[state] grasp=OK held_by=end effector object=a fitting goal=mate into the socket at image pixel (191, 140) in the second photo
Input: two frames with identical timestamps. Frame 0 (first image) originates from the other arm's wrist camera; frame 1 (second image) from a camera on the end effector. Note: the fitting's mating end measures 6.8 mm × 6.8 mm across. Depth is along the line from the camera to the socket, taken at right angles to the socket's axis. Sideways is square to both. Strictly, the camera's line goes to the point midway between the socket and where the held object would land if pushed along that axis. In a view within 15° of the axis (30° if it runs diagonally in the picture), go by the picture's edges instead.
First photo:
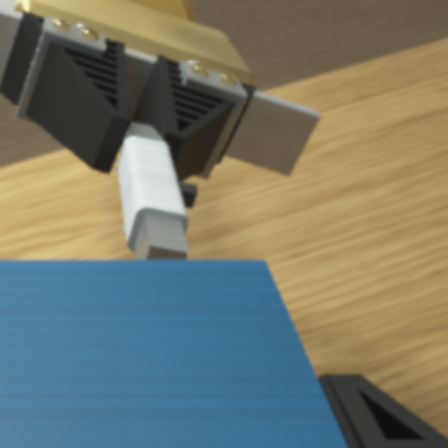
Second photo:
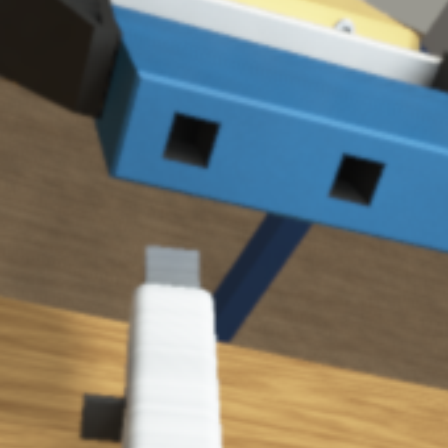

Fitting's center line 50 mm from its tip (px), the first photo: (142,156)
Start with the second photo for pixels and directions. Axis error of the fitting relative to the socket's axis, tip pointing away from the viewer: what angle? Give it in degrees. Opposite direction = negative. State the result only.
-4
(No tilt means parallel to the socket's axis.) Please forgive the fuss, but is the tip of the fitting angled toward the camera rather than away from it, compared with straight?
Yes
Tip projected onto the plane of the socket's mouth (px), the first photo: (189,358)
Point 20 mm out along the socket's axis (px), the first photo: (155,216)
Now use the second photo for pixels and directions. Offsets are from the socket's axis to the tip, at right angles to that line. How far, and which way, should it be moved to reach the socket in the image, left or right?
9.8 mm right
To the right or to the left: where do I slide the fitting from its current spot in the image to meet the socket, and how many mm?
To the right, 9.8 mm
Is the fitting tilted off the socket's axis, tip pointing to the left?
No
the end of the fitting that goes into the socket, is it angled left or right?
right
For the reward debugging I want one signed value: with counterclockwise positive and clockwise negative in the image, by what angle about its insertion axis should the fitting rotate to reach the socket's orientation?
-9°
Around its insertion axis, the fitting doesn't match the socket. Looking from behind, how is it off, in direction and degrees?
Counter-clockwise by 9°
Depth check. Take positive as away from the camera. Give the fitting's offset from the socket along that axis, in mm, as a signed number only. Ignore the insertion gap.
+7.3
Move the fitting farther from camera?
No
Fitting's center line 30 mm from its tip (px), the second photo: (169,412)
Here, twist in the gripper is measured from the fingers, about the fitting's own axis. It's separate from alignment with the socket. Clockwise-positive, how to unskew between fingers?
-7°
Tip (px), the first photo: (164,265)
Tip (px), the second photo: (169,269)
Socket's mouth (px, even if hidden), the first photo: (179,299)
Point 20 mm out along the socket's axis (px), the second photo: (215,186)
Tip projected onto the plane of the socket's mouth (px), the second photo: (149,210)
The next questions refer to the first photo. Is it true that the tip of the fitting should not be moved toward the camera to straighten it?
Yes
